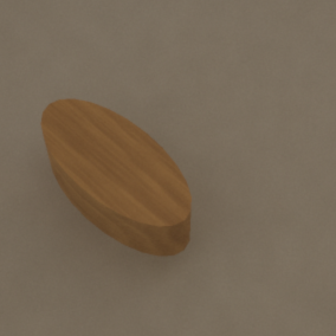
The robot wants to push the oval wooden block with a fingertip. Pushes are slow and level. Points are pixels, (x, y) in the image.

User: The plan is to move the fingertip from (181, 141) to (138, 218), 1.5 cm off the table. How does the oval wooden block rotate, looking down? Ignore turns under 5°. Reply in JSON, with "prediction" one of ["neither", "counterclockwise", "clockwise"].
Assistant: {"prediction": "clockwise"}
